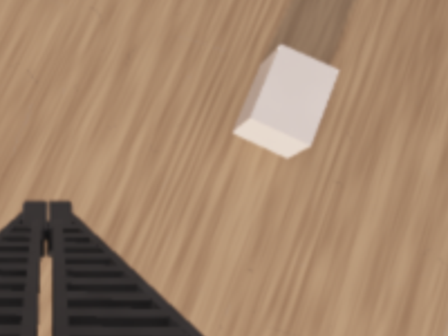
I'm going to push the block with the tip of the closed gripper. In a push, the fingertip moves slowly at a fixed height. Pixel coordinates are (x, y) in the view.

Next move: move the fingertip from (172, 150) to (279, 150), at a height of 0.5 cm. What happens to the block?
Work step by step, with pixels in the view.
In the view, it goes mostly right.
The center of mass is at (284, 102). Projected to the push's height, it's at (277, 107).
The push's line passes below the center of mass.
Pushing right, below the center of mass, turns it counterclockwise.
Answer: It slides, and turns counterclockwise by about 15° (seen from above).
